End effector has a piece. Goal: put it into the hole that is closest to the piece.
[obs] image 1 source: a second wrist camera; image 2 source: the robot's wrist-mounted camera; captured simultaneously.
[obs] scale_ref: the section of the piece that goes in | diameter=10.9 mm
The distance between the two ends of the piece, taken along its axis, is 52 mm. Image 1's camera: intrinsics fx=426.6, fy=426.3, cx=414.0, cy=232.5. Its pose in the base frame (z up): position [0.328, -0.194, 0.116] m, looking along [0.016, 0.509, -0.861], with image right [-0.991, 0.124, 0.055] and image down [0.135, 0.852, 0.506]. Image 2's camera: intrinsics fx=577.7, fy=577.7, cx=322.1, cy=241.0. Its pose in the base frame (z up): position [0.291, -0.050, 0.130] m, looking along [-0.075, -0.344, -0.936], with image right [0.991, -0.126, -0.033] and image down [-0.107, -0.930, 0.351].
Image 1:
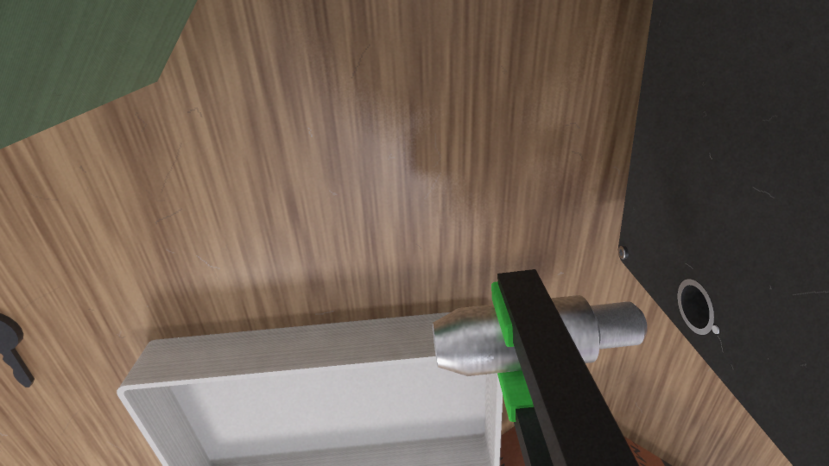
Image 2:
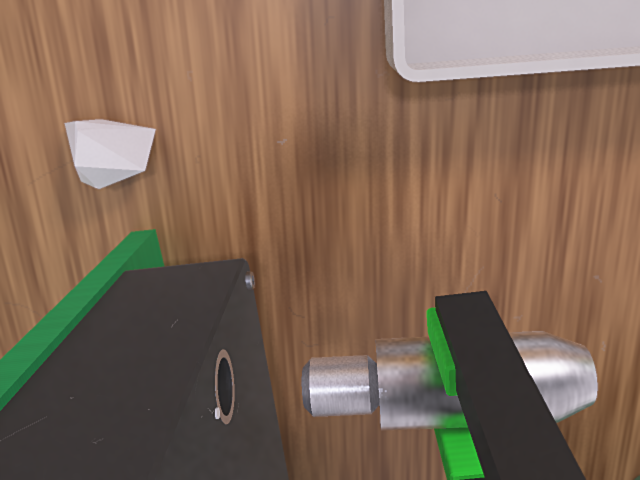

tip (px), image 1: (638, 322)
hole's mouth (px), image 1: (694, 306)
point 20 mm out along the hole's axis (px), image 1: (617, 316)
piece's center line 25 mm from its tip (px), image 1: (541, 333)
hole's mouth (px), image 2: (225, 386)
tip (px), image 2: (304, 387)
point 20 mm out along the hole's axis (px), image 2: (326, 377)
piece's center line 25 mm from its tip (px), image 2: (436, 381)
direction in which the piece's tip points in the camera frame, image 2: [-1.00, 0.06, 0.07]
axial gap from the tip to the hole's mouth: 15.9 mm
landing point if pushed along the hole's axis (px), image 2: (222, 394)
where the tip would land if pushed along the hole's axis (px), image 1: (701, 313)

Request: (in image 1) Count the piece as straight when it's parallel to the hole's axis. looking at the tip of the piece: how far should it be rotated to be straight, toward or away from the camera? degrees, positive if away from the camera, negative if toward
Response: -2.3°

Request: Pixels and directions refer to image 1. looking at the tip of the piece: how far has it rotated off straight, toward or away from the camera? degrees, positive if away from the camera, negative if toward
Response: +2.3°

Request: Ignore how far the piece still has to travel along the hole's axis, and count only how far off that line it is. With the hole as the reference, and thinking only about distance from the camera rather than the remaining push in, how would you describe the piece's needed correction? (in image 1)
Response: Further from the camera

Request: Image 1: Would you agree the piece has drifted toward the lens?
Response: Yes

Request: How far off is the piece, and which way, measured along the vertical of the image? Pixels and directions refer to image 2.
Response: 1.5 mm toward the bottom

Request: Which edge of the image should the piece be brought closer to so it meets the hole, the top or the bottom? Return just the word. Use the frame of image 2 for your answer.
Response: top

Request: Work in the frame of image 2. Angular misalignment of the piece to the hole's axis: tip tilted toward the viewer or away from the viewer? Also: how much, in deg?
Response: 0.8° toward
